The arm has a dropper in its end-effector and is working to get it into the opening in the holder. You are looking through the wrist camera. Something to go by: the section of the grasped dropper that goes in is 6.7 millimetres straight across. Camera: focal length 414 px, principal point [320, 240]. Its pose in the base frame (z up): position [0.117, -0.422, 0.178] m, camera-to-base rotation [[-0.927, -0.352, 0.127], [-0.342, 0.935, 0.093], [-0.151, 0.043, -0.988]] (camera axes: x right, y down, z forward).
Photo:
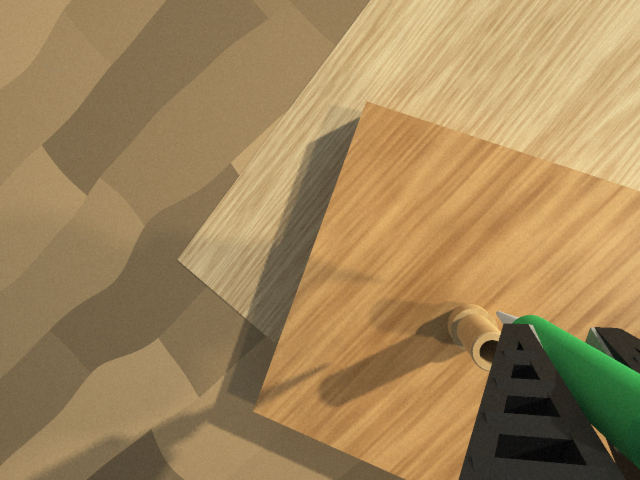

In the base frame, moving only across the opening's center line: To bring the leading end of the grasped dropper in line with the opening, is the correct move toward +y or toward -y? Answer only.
+y
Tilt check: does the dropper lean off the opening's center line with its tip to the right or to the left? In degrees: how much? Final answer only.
left, 1°
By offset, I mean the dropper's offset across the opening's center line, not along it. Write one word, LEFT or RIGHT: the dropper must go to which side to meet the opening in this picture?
LEFT
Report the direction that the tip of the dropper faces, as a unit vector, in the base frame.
[0.02, 0.01, -1.00]
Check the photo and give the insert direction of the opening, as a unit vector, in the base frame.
[0.00, 0.00, -1.00]
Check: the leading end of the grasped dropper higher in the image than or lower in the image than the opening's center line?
higher
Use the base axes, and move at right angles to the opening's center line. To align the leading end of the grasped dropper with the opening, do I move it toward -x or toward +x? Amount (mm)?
-x, 3.3 mm
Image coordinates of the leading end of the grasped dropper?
[498, 313]
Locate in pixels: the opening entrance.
[492, 352]
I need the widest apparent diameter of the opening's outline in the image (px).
26 px
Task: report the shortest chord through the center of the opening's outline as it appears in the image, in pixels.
25 px
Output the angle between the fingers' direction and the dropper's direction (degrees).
27°
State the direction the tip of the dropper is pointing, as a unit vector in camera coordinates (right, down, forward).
[0.13, -0.05, 0.99]
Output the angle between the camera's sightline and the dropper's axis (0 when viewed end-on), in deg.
20°
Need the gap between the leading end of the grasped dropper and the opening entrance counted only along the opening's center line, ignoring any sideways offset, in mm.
1.8 mm
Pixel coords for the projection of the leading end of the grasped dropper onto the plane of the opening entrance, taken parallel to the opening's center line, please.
[496, 311]
